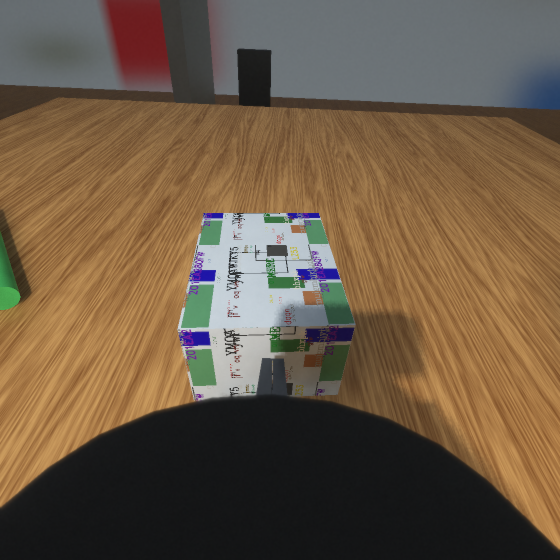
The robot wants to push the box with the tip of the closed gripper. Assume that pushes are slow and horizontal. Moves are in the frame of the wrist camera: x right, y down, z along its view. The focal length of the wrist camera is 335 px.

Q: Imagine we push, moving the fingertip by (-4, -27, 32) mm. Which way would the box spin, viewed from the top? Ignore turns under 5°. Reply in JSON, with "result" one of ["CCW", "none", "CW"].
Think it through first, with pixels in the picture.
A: The push goes from (272, 379) to (265, 315).
In the picture, it goes mostly up.
The center of mass is at (264, 295). Projected to the push's height, it's at (264, 265).
The push's line passes through the center of mass.
Pushing up, through the center of mass, slides it with almost no turn.
Answer: {"result": "none"}
